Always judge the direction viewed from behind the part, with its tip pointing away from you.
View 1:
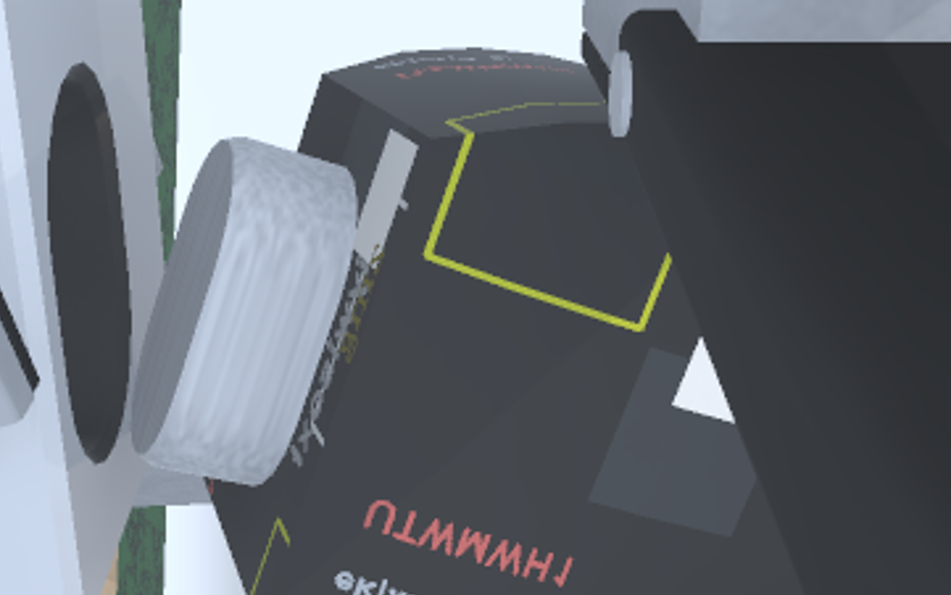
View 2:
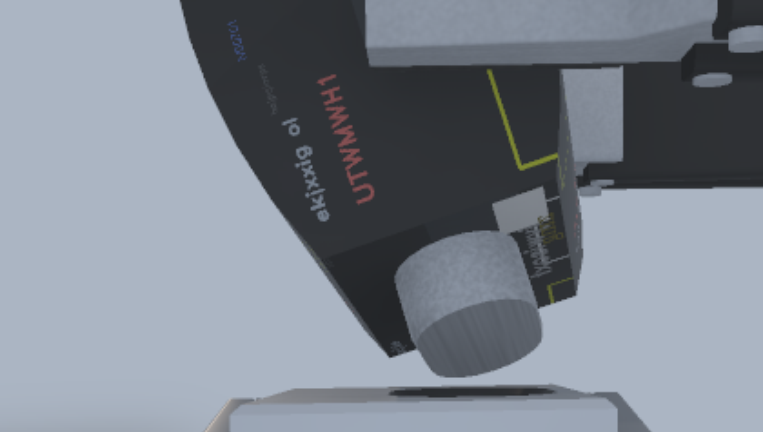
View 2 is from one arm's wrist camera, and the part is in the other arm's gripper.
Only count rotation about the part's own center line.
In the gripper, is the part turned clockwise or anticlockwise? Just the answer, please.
clockwise
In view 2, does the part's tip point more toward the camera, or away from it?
toward
